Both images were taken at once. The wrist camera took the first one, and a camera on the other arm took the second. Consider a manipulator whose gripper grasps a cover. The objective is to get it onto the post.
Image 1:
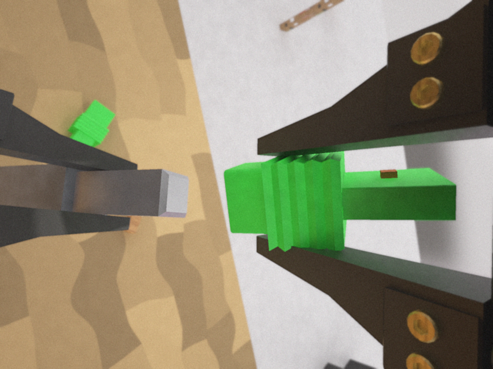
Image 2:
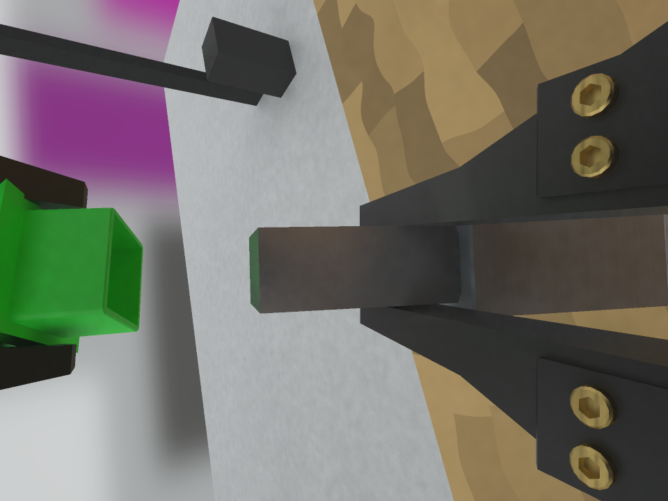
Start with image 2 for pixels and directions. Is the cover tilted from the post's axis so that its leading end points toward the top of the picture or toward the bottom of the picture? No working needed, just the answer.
Up
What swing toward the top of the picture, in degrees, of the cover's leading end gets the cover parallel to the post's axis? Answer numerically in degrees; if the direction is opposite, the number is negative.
-1.7
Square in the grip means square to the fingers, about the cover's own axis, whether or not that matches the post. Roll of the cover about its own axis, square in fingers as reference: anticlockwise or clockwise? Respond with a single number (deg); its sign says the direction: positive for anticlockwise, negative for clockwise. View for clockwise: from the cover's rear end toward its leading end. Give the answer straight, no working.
10.7
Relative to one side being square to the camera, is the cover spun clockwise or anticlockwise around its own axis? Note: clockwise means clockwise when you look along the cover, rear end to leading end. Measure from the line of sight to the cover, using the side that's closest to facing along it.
Anticlockwise
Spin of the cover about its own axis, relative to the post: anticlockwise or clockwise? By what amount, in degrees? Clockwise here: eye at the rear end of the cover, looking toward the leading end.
Anticlockwise, 18.9°
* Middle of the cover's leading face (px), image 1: (238, 195)
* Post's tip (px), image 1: (178, 194)
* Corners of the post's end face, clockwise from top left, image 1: (169, 174), (188, 180), (186, 213), (166, 211)
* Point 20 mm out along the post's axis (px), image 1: (222, 195)
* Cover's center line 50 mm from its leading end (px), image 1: (386, 191)
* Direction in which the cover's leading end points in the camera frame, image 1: [-0.93, 0.04, 0.36]
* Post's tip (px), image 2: (250, 270)
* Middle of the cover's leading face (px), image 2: (126, 273)
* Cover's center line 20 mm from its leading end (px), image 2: (24, 279)
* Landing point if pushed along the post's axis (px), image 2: (250, 269)
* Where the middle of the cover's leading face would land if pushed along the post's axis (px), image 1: (178, 195)
